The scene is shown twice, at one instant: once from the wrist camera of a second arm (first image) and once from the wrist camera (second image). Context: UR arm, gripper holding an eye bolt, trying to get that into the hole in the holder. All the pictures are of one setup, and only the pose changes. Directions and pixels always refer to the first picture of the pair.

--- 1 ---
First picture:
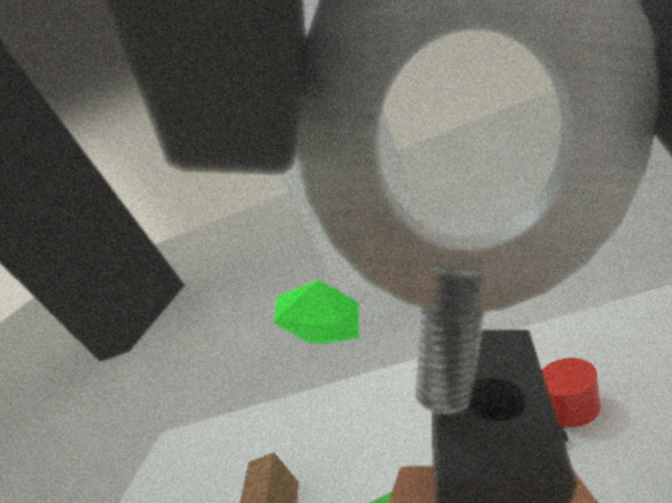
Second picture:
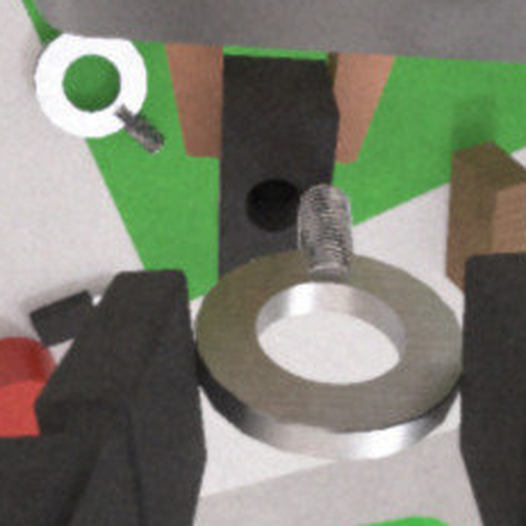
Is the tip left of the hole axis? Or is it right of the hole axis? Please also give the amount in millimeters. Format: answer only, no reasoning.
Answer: left, 7 mm
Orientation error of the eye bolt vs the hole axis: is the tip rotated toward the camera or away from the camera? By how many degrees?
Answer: toward, 6°
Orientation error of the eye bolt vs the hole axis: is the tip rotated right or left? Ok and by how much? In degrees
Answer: left, 3°
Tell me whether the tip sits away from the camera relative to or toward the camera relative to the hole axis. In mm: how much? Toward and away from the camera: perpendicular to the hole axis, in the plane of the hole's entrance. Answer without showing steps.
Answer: toward, 2 mm
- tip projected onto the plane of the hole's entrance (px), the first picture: (442, 401)

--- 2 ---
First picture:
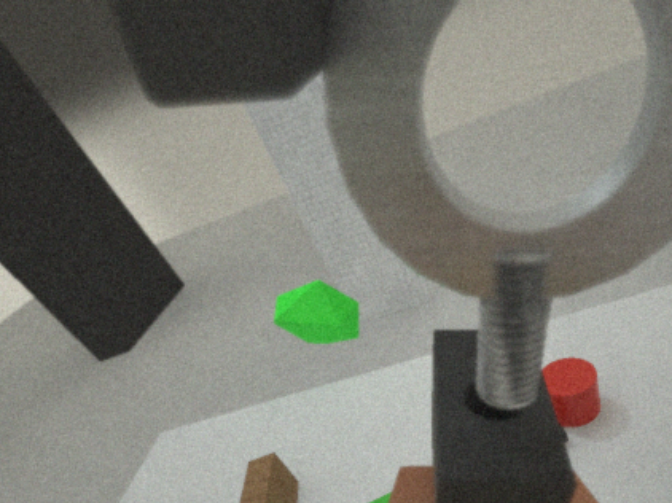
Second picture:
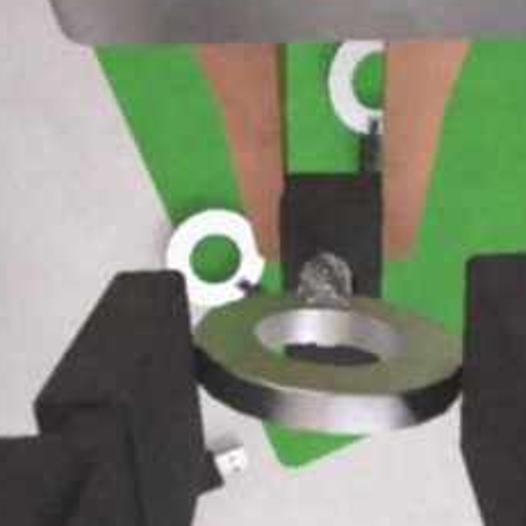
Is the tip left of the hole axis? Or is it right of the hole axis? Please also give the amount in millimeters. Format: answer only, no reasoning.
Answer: right, 1 mm
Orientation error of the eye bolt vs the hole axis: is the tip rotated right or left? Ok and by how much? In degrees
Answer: right, 3°
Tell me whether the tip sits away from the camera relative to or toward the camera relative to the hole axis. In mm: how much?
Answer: toward, 3 mm
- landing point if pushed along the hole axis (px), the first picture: (502, 416)
